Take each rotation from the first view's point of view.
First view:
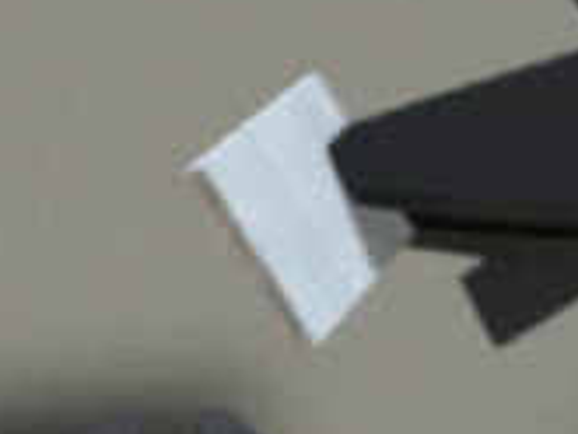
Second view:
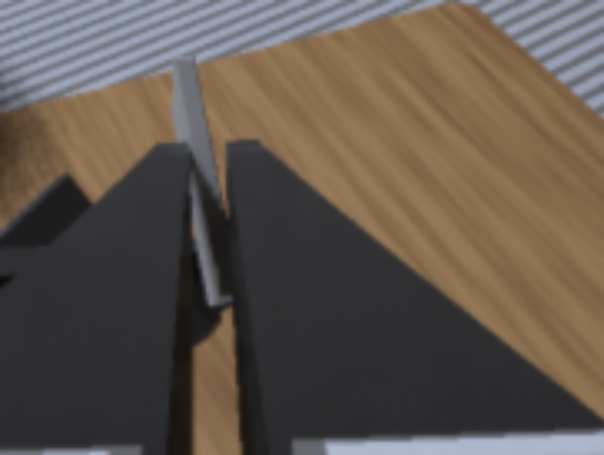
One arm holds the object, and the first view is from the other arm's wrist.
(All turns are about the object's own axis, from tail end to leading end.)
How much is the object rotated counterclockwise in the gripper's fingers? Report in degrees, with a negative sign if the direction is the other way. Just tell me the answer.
-9
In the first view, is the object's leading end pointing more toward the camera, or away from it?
toward
